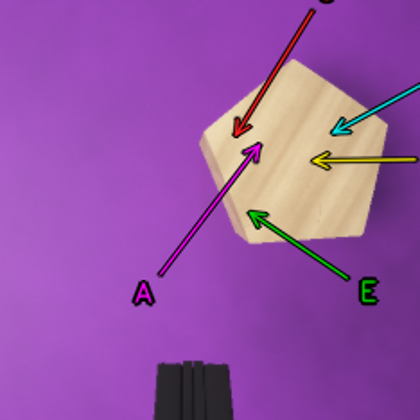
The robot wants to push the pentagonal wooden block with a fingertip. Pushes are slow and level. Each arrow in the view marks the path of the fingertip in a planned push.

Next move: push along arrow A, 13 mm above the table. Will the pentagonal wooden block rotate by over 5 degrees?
Yes.
